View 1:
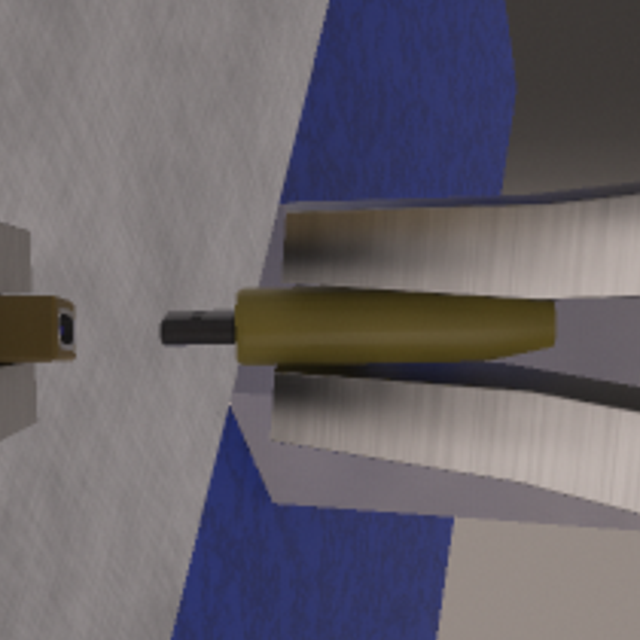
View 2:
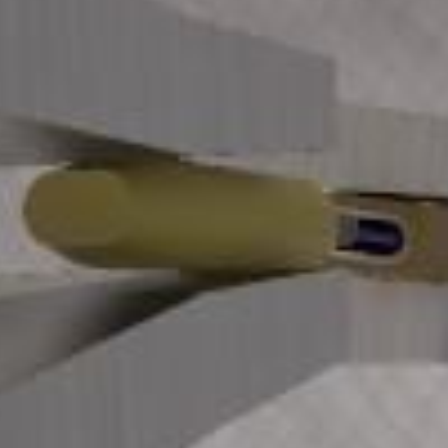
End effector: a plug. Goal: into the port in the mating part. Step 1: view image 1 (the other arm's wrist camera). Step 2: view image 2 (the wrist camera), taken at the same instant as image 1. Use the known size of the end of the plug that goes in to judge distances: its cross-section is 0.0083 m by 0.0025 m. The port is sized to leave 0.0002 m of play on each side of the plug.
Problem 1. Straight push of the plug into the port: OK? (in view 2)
Not yet. Twist the plug 10° clockwise, as seen from its back end. Then slide it straight in.
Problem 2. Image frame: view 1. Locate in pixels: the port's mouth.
[66, 329]
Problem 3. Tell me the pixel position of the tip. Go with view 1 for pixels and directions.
[163, 328]
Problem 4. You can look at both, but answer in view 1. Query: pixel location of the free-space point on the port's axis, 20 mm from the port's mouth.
[275, 325]
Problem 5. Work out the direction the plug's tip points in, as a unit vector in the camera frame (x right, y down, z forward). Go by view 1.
[-0.99, 0.02, 0.14]
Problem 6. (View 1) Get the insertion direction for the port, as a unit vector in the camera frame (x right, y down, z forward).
[-0.99, 0.02, 0.14]
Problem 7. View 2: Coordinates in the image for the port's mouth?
[353, 234]
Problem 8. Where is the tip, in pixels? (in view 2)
[308, 230]
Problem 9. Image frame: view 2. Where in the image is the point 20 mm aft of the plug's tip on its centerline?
[191, 219]
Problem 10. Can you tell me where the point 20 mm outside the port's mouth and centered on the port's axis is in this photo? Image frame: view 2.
[248, 223]
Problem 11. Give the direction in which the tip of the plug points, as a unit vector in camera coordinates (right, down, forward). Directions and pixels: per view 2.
[0.35, 0.04, 0.94]
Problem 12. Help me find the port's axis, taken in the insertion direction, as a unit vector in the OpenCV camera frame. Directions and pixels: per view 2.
[0.35, 0.04, 0.94]
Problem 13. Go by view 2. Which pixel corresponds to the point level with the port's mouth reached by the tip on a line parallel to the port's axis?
[354, 235]
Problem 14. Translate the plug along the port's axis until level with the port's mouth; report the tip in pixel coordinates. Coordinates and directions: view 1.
[66, 330]
